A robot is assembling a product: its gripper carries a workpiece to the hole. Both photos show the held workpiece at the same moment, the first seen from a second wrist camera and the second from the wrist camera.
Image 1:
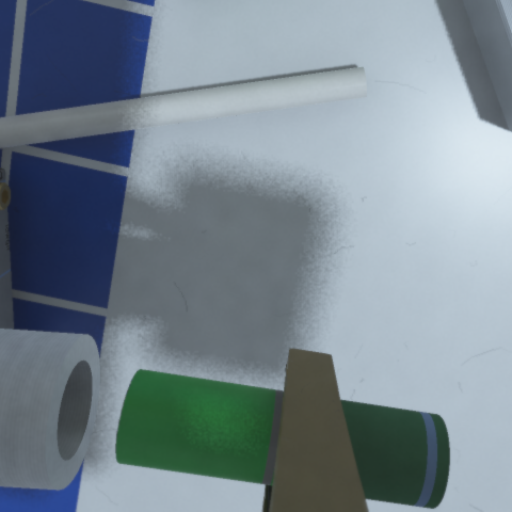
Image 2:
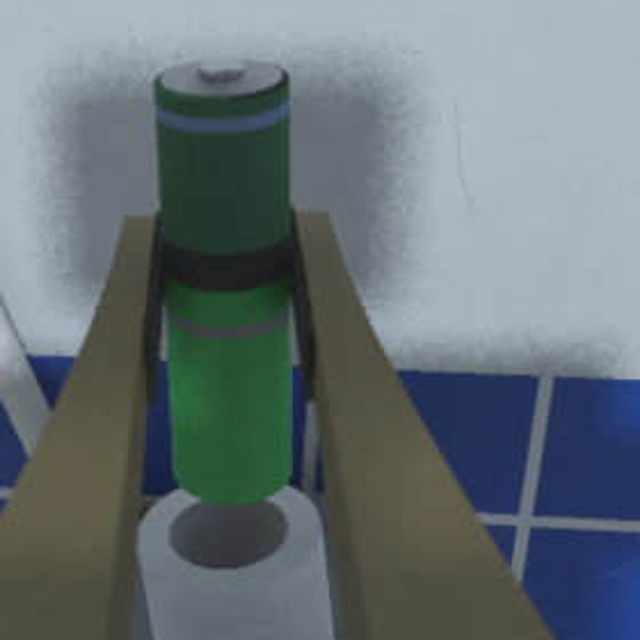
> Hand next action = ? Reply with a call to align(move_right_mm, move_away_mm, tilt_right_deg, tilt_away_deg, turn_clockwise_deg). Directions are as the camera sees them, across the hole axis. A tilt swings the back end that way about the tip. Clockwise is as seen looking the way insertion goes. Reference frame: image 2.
align(-1.5, -1.3, -5, 1, 0)
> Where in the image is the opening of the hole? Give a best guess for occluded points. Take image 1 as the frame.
[76, 409]
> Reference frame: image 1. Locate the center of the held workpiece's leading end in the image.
[128, 414]
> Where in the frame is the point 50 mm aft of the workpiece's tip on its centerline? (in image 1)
[436, 460]
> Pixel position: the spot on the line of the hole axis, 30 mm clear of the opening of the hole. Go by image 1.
[269, 421]
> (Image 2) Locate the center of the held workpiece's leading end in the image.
[231, 471]
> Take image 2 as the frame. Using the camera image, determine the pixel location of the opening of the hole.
[228, 530]
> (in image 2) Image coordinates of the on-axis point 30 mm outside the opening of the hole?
[196, 315]
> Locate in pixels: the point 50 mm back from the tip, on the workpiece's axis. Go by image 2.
[221, 76]
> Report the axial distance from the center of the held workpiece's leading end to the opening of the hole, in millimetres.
7.6 mm
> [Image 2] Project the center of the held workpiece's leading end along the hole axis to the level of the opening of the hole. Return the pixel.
[239, 522]
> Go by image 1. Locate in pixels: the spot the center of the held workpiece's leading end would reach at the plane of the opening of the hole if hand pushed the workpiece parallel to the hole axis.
[79, 411]
